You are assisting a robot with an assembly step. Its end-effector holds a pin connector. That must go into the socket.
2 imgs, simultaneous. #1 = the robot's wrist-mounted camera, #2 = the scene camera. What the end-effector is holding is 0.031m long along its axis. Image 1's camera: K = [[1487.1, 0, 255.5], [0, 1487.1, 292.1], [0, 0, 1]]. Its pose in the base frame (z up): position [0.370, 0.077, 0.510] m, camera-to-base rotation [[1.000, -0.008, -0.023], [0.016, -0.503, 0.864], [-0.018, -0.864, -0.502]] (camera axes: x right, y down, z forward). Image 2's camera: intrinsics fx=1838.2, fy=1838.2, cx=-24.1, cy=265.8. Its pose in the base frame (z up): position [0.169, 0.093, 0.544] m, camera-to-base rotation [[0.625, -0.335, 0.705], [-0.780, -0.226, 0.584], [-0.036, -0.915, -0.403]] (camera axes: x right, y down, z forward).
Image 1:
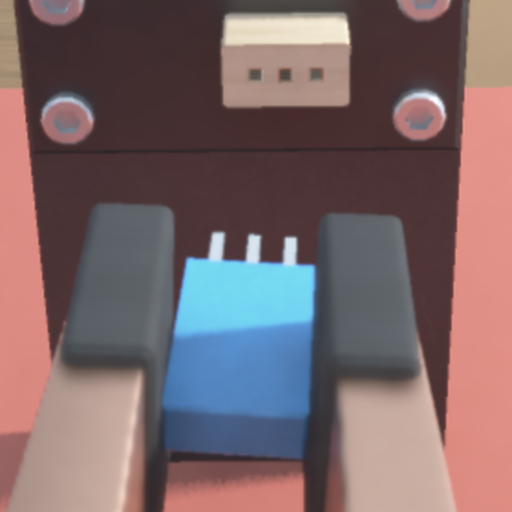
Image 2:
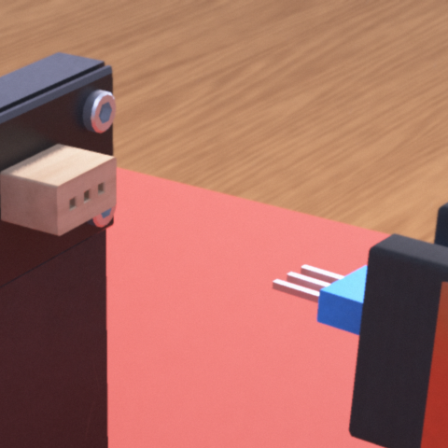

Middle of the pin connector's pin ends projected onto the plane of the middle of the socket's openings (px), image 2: (75, 221)
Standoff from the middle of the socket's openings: 35.0 mm
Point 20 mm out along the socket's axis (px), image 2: (205, 225)
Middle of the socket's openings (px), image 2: (87, 195)
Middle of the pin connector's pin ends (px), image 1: (254, 240)
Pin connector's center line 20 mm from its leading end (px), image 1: (242, 357)
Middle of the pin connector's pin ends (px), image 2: (288, 276)
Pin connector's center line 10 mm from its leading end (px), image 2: (355, 297)
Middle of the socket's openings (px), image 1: (285, 75)
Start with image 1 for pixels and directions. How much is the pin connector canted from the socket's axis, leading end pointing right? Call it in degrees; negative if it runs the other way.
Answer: 2
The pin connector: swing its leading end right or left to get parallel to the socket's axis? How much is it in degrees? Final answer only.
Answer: 2 deg left
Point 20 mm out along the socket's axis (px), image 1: (286, 147)
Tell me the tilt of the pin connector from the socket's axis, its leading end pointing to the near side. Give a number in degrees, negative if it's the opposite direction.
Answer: 2
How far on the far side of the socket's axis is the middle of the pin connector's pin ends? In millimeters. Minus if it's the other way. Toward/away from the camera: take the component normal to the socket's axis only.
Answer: 2.9
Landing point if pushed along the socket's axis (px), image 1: (259, 98)
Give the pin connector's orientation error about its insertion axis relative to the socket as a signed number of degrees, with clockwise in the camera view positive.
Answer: 3°
